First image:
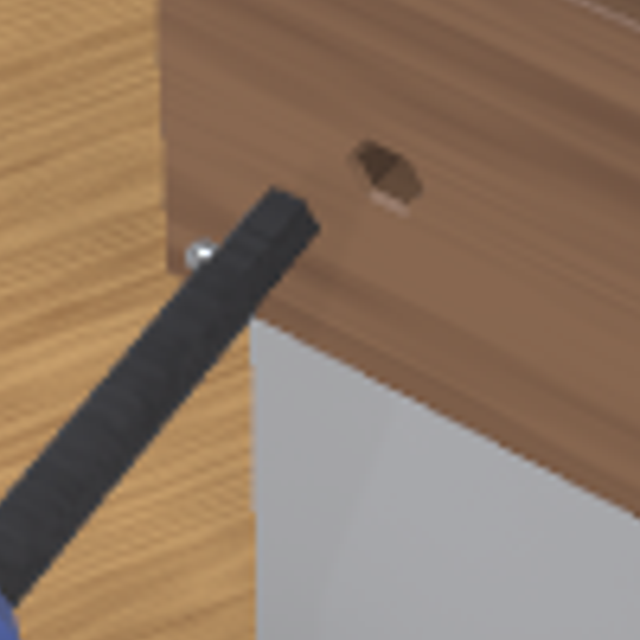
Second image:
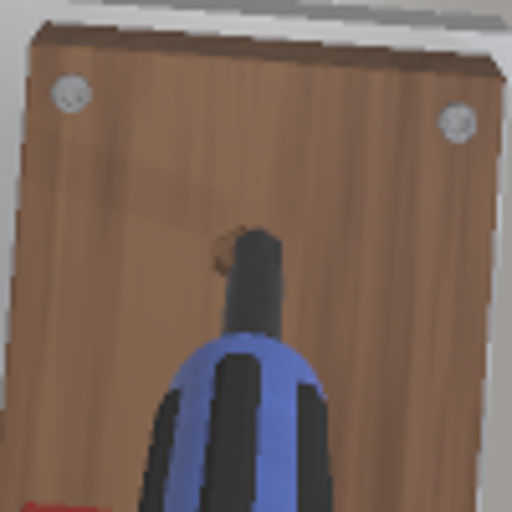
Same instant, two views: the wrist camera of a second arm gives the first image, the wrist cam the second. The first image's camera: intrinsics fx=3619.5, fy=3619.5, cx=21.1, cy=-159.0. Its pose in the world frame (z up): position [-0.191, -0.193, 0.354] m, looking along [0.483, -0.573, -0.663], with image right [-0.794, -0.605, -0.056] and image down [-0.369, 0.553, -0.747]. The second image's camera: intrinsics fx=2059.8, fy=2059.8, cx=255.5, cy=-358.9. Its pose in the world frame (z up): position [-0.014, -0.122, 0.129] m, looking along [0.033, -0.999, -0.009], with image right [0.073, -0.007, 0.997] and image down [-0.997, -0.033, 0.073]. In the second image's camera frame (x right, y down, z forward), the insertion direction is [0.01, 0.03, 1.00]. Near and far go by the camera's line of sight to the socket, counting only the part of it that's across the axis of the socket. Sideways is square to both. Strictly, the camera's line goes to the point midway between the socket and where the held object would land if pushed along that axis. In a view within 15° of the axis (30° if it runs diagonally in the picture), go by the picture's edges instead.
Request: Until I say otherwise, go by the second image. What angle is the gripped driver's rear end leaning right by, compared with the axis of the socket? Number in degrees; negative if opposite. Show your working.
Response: Tip at (257, 252)
50 mm back along its center line: (245, 420)
If it were straight, that would be at (254, 398)
The difference has a component of 8.8 px left
At about 11.07 px/mm, that's 8.8 / 11.07 = 0.8 mm
Its rear end leans asin(0.8 / 50) = 1° that way, so its tip points right
Answer: -1
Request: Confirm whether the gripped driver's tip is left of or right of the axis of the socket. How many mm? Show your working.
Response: Tip at (257, 252), socket at (240, 260)
Gap along the axis ≈ 9.1 mm
Pushed straight in, it lands at (257, 232)
Its miss has a component of 17.6 px right
Scale that way ≈ 8.41 px/mm
Offset = 17.6 / 8.41 = 2.1 mm
Answer: right, 2.1 mm
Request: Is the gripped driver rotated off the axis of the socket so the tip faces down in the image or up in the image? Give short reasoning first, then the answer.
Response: Tip at (257, 252)
50 mm back along its center line: (245, 420)
If it were straight, that would be at (254, 398)
The difference has a component of 22.2 px down in the image
At about 11.2 px/mm, that's 22.2 / 11.2 = 2.0 mm
Its rear end leans asin(2.0 / 50) = 2° that way, so its tip points up in the image
Answer: up
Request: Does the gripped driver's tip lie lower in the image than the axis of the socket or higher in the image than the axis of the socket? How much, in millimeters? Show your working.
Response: Tip at (257, 252), socket at (240, 260)
Gap along the axis ≈ 9.1 mm
Pushed straight in, it lands at (257, 232)
Its miss has a component of 28.5 px up in the image
Scale that way ≈ 8.48 px/mm
Offset = 28.5 / 8.48 = 3.4 mm
Answer: higher, 3.4 mm
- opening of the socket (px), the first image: (386, 178)
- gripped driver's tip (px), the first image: (291, 212)
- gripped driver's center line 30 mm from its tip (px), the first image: (87, 458)
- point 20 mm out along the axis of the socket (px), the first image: (251, 329)
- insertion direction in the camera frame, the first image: [0.60, -0.55, 0.57]
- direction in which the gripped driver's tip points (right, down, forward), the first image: [0.57, -0.58, 0.58]
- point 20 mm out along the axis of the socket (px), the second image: (237, 309)
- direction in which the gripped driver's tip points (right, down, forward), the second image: [0.02, -0.01, 1.00]
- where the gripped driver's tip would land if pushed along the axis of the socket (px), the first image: (351, 146)
